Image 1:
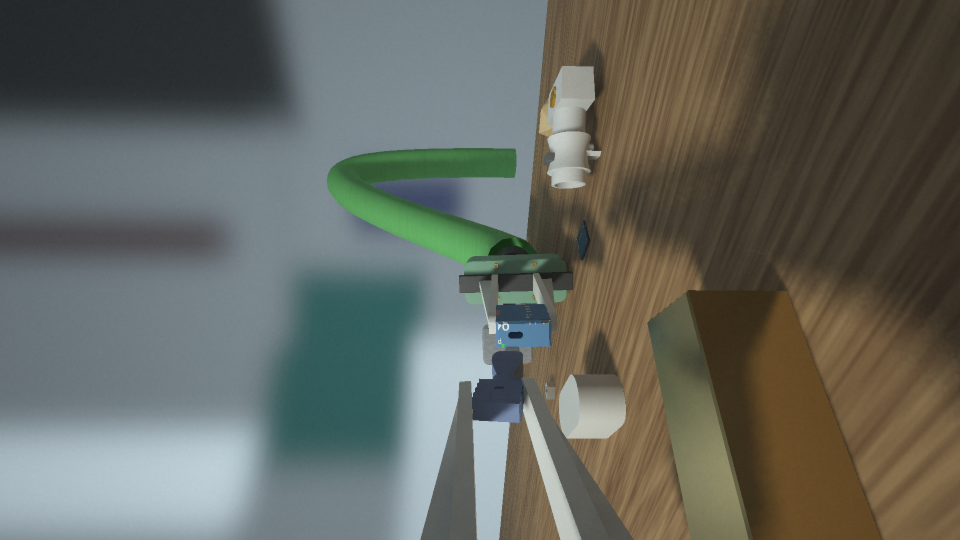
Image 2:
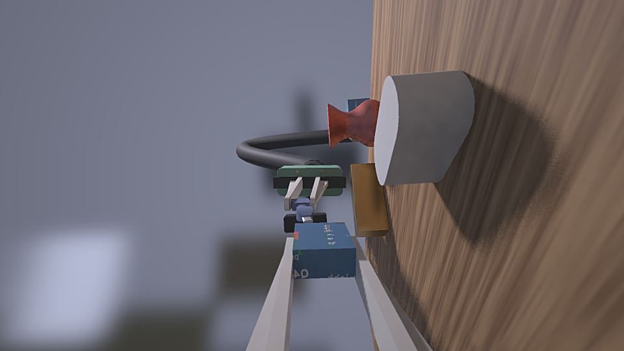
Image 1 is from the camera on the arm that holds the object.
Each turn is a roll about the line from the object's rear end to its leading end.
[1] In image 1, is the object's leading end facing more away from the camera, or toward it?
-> Away
